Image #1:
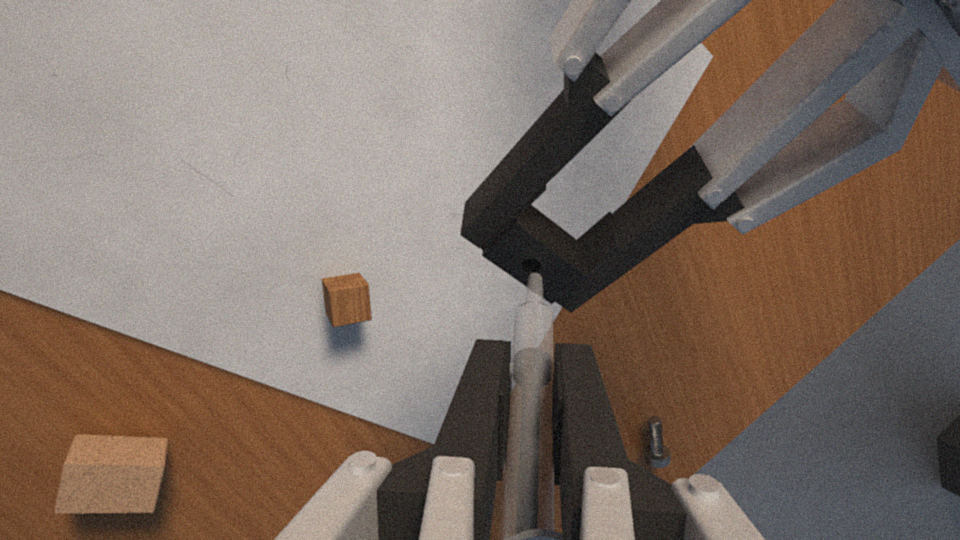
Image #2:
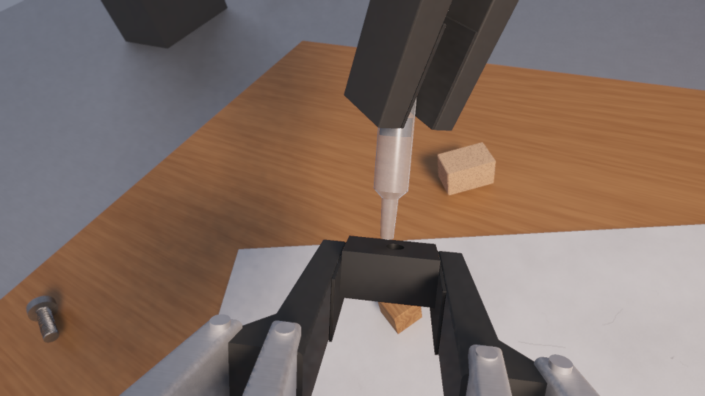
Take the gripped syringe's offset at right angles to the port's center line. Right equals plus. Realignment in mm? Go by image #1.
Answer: -1.4 mm

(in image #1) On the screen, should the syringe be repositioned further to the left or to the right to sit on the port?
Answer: It should be repositioned further to the left.

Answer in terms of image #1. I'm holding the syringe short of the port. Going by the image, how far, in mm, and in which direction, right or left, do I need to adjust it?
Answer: 1.4 mm, left

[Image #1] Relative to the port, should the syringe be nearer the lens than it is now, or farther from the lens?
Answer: Nearer

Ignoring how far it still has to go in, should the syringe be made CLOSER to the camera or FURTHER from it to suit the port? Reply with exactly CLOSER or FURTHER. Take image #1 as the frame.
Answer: CLOSER
